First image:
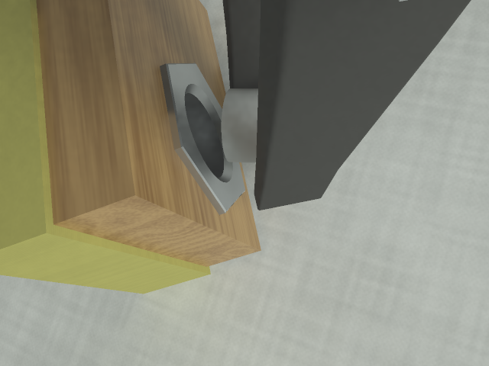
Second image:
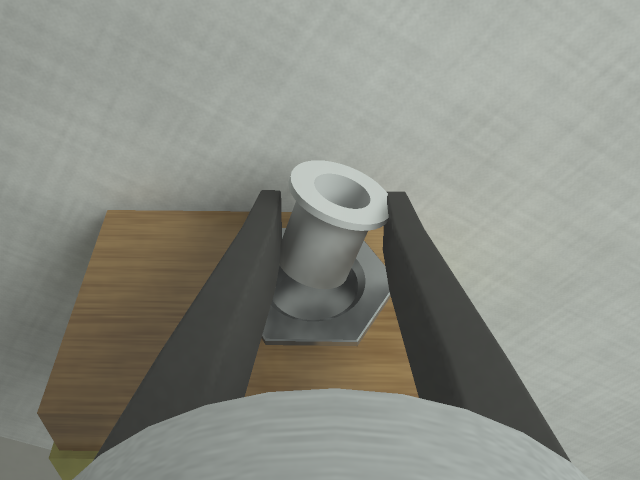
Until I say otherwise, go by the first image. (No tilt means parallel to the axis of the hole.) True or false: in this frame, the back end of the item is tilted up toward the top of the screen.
False

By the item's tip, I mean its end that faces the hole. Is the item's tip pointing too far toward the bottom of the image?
No

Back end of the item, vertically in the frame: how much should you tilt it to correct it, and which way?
21°, up
